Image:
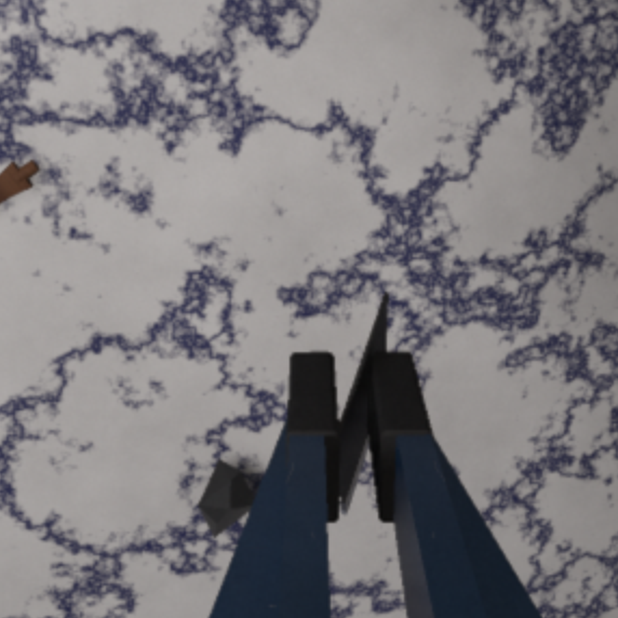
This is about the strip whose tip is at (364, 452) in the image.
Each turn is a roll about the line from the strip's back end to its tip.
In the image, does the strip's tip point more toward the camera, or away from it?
Away
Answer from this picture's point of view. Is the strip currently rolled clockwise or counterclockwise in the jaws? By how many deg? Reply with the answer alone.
Clockwise, 20°
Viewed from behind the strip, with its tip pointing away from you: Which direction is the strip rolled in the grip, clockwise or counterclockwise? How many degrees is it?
Clockwise, 20°
